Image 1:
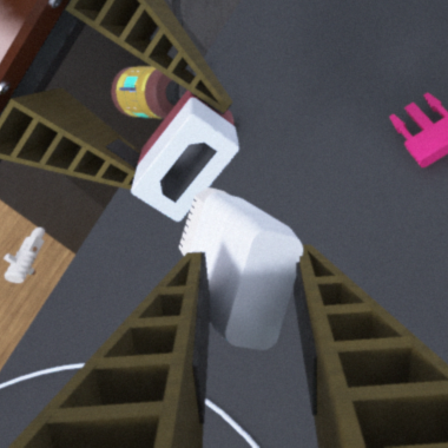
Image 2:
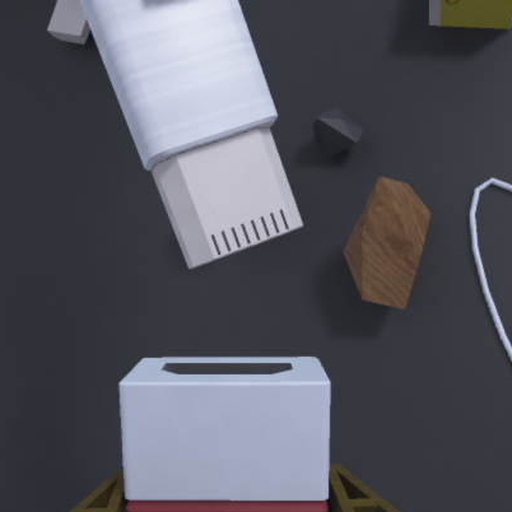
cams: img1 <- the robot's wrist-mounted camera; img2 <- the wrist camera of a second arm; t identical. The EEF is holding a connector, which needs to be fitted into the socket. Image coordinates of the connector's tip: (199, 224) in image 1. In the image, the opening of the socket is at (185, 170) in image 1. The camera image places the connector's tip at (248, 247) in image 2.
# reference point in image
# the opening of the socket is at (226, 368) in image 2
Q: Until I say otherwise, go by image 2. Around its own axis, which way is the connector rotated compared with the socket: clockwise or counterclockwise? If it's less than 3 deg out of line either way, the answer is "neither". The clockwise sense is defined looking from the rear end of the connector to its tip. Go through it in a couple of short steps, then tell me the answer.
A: Across its tip, its midline runs from (193, 268) to (302, 227)
Matched to the socket, that would run from (192, 268) to (306, 225)
So it's rolled about 18° counterclockwise
=> Counterclockwise

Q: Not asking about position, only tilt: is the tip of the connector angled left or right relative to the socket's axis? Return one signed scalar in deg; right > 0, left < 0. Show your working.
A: Tip at (248, 247)
30 mm back along its center line: (186, 75)
If it were straight, that would be at (247, 62)
The difference has a component of 61.7 px left
At about 6.05 px/mm, that's 61.7 / 6.05 = 10.2 mm
Its rear end leans asin(10.2 / 30) = 20° that way, so its tip points right
=> +20

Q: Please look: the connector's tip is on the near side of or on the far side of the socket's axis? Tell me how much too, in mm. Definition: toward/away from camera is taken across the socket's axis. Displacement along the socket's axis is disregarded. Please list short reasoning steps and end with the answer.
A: Image 2: tip at (248, 247), socket at (226, 368)
Image 1: tip at (199, 224), socket at (185, 170)
Let g be the gap along the axis, d the offset away from image 2's camera, and s the offset to the right in image 2
s ≈ 4.0 mm
In image 2 it looks 21.0 mm out along the axis: 0.97 g + 0.22 d = 21.0
In image 1 it looks 4.6 mm across the axis (right is positive): 0.84 d - 0.54 s = 4.6
Solving: g = 19.8 mm, d = 8.0 mm
=> 8.0 mm to the far side

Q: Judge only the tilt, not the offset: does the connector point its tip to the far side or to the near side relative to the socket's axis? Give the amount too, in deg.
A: 1 deg to the near side
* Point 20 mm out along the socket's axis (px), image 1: (184, 199)
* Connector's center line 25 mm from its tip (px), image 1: (223, 248)
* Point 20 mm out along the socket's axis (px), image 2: (225, 246)
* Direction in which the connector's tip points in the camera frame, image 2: [0.35, 0.92, 0.16]
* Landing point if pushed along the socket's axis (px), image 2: (249, 358)
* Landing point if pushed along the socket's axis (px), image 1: (199, 192)
